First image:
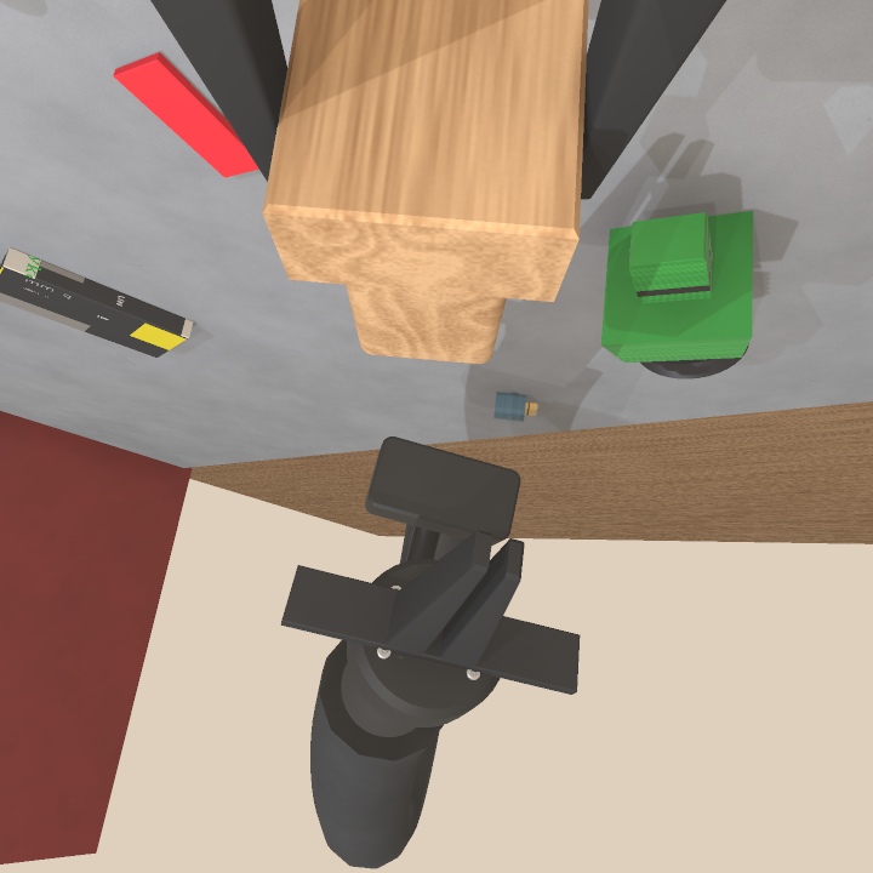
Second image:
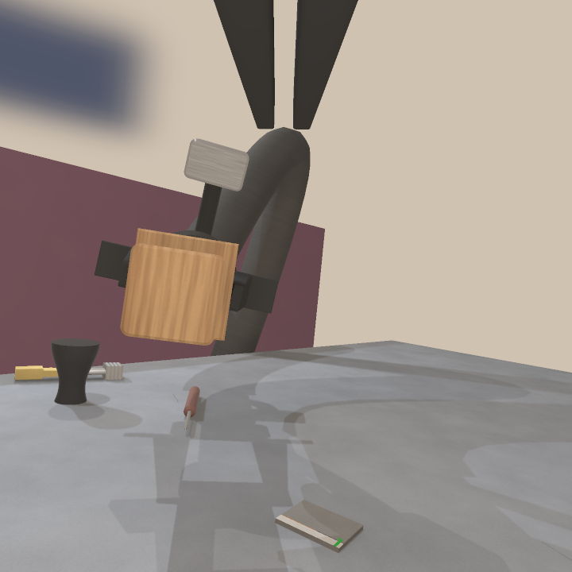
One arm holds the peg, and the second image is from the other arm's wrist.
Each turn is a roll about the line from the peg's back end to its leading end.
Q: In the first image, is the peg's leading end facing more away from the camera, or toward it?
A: away
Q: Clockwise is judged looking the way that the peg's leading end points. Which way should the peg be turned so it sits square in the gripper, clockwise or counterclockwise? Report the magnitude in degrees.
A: counterclockwise, 4°
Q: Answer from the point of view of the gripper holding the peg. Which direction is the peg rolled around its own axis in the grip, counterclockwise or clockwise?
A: clockwise
